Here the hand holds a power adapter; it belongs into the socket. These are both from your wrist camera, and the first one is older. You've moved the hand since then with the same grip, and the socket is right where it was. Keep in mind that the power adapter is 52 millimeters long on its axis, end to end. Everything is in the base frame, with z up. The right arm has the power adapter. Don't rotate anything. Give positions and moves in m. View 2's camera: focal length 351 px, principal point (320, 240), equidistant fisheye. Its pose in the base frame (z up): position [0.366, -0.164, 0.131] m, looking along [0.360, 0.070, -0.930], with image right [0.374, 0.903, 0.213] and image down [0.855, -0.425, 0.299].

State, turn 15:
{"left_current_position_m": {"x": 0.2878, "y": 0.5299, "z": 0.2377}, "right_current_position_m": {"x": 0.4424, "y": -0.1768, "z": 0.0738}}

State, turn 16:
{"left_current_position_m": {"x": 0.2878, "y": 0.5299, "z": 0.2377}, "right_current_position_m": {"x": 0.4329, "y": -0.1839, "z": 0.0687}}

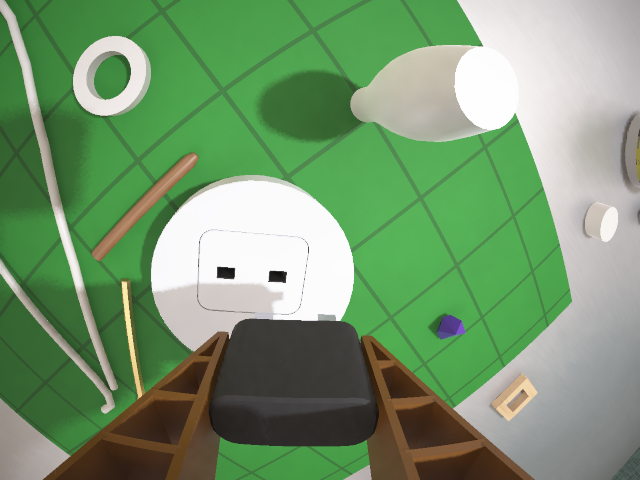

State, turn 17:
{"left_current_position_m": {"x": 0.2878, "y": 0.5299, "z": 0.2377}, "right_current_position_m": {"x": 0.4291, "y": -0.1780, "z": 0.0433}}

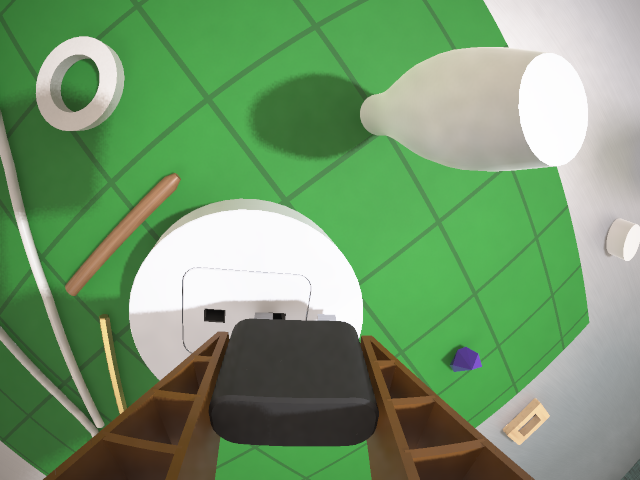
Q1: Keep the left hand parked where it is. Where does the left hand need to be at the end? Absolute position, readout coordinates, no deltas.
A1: {"x": 0.2878, "y": 0.5299, "z": 0.2377}
